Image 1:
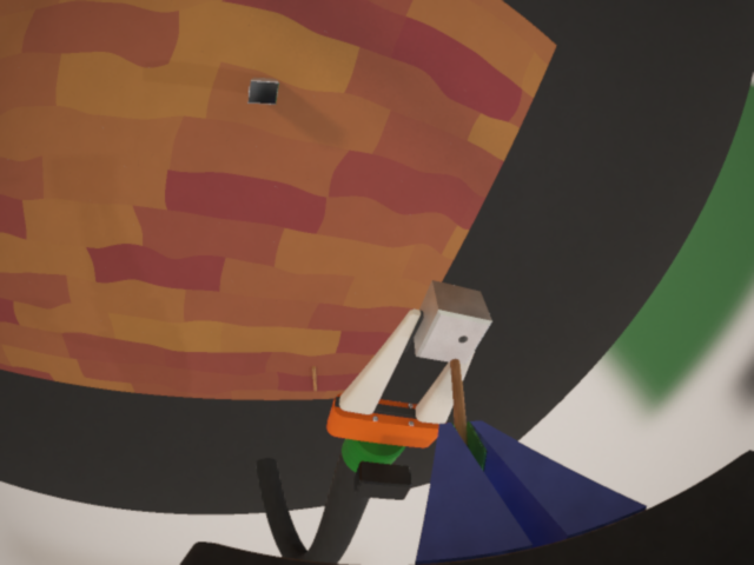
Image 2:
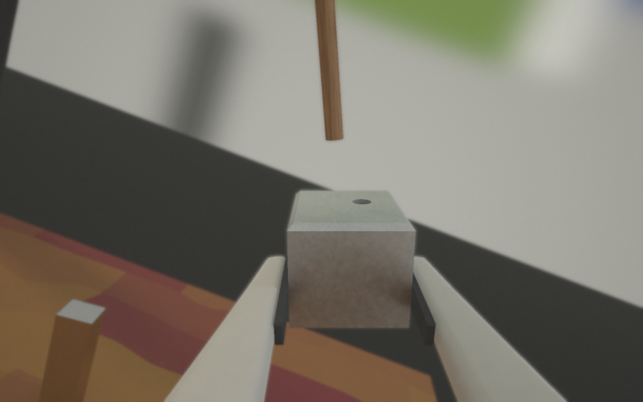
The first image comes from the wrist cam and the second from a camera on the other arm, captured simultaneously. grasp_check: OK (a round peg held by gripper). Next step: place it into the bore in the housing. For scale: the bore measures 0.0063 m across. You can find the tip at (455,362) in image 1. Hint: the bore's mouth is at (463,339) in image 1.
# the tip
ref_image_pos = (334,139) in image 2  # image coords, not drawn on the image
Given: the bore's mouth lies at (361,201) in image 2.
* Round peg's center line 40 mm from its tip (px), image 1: (460,423)
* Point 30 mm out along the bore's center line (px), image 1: (472,377)
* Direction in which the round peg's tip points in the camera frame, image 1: [0.09, -0.56, 0.83]
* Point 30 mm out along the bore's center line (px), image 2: (364,107)
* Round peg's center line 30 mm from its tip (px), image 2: (327,36)
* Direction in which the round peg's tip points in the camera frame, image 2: [0.08, 0.95, 0.30]
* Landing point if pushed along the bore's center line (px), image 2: (334,201)
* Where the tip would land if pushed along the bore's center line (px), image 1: (449,337)
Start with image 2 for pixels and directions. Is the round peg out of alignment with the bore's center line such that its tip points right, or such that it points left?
Right
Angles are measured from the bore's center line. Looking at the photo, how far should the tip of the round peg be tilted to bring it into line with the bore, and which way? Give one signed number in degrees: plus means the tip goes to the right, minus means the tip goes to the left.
-5°
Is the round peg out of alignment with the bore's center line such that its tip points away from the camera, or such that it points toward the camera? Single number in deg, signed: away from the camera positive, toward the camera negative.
2
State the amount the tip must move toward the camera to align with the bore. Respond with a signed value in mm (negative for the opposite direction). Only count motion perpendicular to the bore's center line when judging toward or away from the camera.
-0.7
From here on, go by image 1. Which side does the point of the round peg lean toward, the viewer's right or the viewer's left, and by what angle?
The viewer's right, 5°
